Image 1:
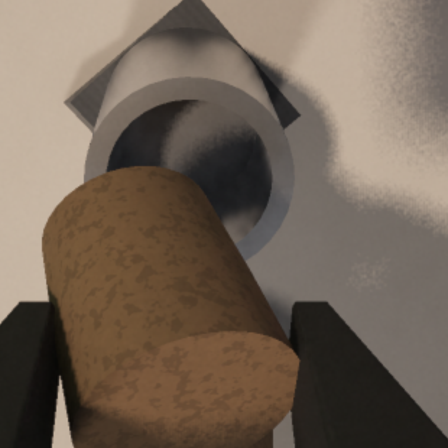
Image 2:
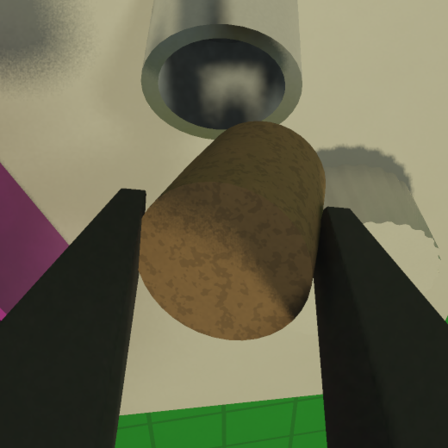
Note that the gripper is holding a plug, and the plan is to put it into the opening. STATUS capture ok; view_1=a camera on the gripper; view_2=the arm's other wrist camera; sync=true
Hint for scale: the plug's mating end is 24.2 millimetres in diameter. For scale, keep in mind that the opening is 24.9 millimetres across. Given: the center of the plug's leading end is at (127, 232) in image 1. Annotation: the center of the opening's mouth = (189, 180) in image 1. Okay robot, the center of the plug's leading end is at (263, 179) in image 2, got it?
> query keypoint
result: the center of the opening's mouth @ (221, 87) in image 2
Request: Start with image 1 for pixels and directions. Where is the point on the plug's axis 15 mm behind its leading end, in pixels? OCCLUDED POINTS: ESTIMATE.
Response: (158, 321)
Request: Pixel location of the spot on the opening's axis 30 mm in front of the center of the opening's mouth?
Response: (193, 261)
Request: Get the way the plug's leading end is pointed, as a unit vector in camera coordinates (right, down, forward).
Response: [-0.28, -0.68, 0.68]
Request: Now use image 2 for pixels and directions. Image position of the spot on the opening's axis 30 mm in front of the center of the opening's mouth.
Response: (214, 213)
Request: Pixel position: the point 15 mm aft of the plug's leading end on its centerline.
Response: (242, 220)
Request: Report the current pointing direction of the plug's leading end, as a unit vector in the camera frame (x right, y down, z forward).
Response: [0.25, -0.37, 0.89]
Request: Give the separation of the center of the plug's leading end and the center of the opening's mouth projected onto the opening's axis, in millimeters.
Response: 21.6
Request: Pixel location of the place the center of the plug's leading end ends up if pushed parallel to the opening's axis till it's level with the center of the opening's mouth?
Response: (262, 92)
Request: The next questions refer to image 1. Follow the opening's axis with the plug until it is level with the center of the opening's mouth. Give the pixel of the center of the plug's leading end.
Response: (134, 178)
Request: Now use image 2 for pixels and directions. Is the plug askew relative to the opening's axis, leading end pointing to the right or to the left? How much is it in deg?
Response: 14° right
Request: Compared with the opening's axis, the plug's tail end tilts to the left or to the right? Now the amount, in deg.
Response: 14° left
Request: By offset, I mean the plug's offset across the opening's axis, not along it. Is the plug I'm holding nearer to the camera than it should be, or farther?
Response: It's farther than it should be.
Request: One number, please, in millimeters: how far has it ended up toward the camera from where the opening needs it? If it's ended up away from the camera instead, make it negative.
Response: -1.2 mm
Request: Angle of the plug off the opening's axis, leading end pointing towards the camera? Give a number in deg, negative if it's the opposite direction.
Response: -25
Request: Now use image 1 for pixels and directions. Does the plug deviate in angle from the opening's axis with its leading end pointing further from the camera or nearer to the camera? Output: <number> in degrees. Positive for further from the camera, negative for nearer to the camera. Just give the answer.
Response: -23
